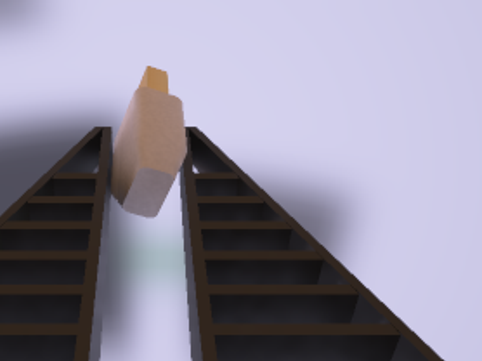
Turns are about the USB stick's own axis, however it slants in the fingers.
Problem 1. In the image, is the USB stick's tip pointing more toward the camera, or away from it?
Away

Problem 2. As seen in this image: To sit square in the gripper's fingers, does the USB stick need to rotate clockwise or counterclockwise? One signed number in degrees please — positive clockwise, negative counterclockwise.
-20.2

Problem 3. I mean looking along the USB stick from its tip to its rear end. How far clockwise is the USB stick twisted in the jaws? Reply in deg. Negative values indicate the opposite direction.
-20.2
